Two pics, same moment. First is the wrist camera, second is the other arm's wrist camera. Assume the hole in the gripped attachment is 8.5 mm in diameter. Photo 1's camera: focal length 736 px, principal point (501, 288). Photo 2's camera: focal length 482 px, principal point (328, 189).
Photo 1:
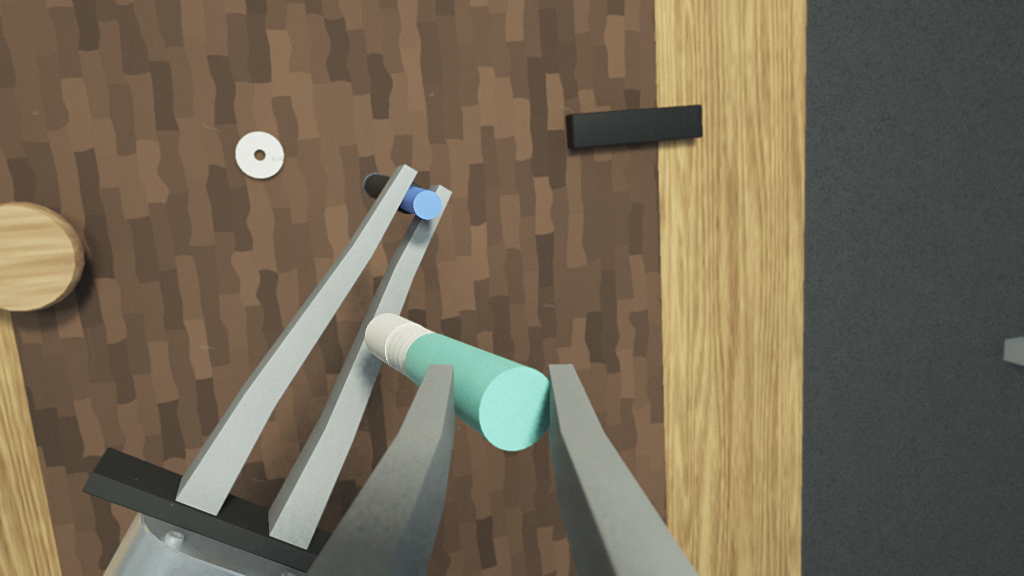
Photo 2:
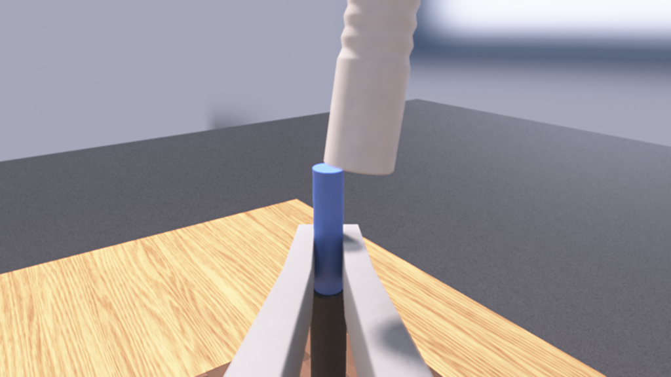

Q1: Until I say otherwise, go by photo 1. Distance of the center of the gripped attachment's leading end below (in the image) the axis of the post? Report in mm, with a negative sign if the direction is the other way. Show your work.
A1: Leading end at (386, 335), post at (427, 205)
Gap along the axis ≈ 12.0 mm
Pushed straight on, it lands at (381, 325)
Its miss has a component of 119.0 px toward the bottom of the picture
Scale that way ≈ 3.46 px/mm
Offset = 119.0 / 3.46 = 34.4 mm
Answer: 34.4
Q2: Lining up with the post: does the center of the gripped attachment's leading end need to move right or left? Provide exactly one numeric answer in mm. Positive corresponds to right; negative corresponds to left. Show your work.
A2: Leading end at (386, 335), post at (427, 205)
Gap along the axis ≈ 12.0 mm
Pushed straight on, it lands at (381, 325)
Its miss has a component of 48.9 px left
Scale that way ≈ 3.49 px/mm
Offset = 48.9 / 3.49 = 14.0 mm
Answer: 14.0
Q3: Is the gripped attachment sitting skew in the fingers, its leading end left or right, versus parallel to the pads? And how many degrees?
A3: left, 26°
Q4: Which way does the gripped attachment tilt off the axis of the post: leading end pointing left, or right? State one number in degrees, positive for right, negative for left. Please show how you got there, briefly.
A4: Leading end at (386, 335)
50 mm back along its center line: (458, 375)
If it were straight, that would be at (417, 392)
The difference has a component of 42.7 px right
At about 4.71 px/mm, that's 42.7 / 4.71 = 9.1 mm
Its rear end leans asin(9.1 / 50) = 10° that way, so its leading end points left
Answer: -10
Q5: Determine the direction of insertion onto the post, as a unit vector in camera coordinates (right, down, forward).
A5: [-0.27, -0.17, 0.95]
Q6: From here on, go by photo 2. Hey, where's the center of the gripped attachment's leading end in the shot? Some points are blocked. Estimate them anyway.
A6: (358, 167)
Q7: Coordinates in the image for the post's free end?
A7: (328, 167)
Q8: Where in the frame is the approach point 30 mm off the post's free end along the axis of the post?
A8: (328, 47)
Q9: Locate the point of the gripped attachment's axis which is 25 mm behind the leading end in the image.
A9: (379, 22)
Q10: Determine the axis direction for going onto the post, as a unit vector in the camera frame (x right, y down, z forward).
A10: [0.00, 0.94, 0.35]
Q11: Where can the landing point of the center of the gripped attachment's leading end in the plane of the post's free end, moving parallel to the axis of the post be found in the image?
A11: (357, 227)
